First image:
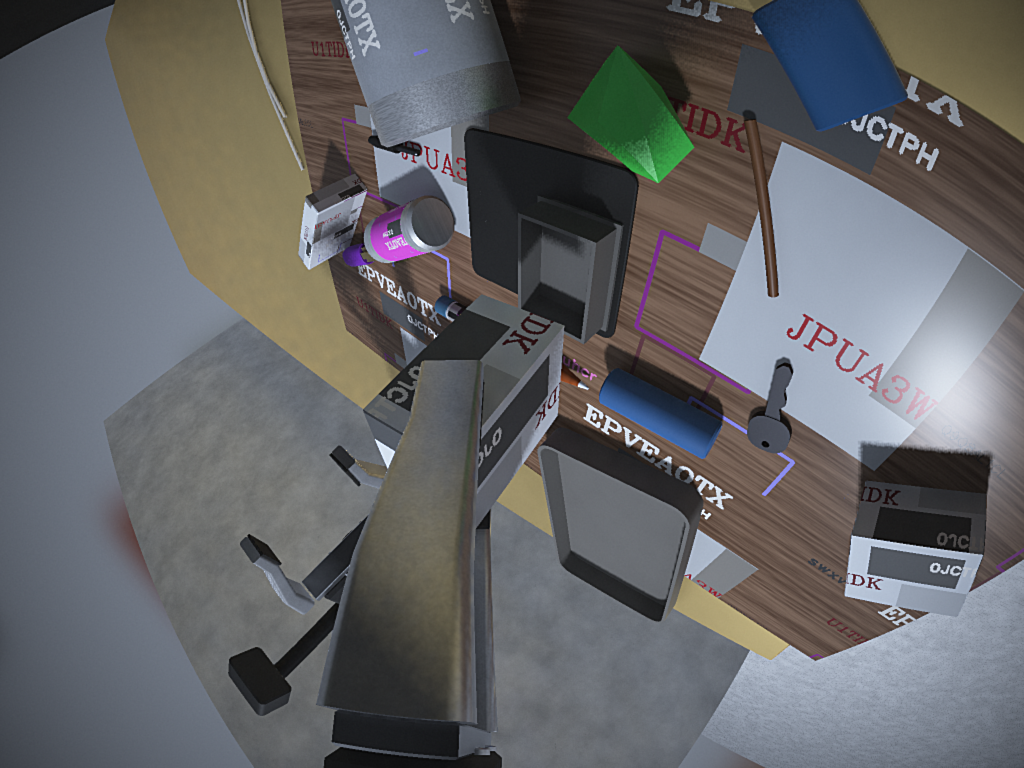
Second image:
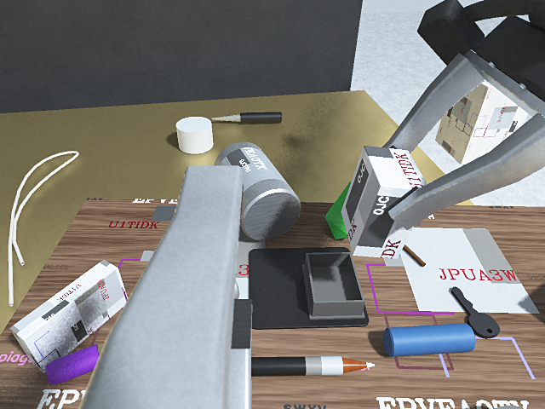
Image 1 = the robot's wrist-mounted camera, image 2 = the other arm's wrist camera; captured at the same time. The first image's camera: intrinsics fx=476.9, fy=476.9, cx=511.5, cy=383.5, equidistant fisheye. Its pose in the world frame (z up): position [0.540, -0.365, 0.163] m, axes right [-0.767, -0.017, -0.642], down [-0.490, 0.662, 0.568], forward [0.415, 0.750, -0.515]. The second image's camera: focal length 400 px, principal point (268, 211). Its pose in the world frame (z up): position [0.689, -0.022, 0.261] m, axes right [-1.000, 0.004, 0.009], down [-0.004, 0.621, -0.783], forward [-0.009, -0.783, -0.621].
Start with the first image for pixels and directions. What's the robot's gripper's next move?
Tilt the grasped workpiece's back end 7 degrees toward the top of the picture and 3 degrees to the far side, pivoting on its leading end. Shift the grasped workpiece 17 mm toward the top of the picture and 11 mm to the far side. Then slide it straight in.

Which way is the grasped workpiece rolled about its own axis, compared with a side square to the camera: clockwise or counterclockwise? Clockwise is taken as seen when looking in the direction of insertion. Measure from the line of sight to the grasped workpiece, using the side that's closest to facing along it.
Counterclockwise
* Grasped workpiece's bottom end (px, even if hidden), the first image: (522, 357)
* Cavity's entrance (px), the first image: (552, 280)
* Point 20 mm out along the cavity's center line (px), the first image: (523, 301)
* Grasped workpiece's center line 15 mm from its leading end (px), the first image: (500, 384)
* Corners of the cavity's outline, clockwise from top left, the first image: (521, 217), (591, 245), (581, 339), (520, 308)
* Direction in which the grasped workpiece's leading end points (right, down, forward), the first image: [0.53, -0.64, 0.55]
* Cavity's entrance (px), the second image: (333, 275)
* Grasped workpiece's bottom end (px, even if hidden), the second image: (367, 234)
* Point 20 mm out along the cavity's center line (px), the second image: (336, 258)
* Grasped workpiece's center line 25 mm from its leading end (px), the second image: (378, 208)
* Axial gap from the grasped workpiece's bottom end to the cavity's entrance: 45 mm
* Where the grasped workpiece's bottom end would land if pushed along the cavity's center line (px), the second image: (358, 276)
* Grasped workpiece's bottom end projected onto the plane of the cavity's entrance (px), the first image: (590, 300)
